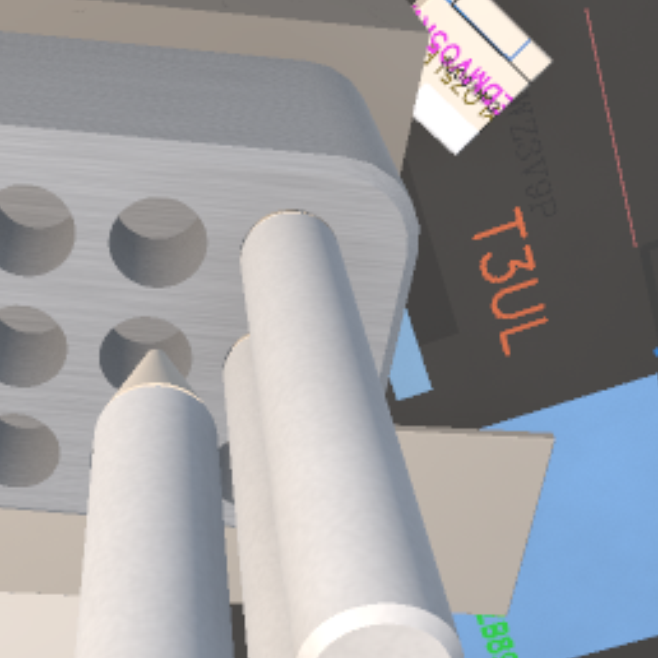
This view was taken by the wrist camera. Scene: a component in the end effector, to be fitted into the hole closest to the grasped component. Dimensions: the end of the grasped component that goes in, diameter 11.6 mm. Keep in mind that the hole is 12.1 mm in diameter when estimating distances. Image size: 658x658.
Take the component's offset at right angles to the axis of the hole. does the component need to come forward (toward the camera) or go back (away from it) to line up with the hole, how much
forward, 4.6 mm
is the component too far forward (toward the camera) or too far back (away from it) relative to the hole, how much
too far back, 4.6 mm
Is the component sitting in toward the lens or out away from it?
out
